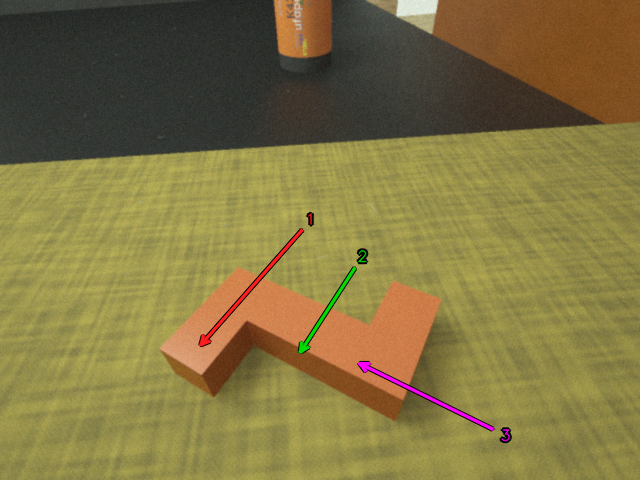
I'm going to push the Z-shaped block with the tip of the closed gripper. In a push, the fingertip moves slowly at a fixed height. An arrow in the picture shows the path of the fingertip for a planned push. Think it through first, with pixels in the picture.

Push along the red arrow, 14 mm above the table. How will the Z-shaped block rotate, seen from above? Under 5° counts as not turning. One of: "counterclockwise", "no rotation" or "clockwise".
Center of mass: (308, 336)
Path: (301, 230) to (201, 344)
Looking along the push, its line passes 31 mm right of the center of mass.
Pushing on the right turns it counterclockwise.
Answer: counterclockwise
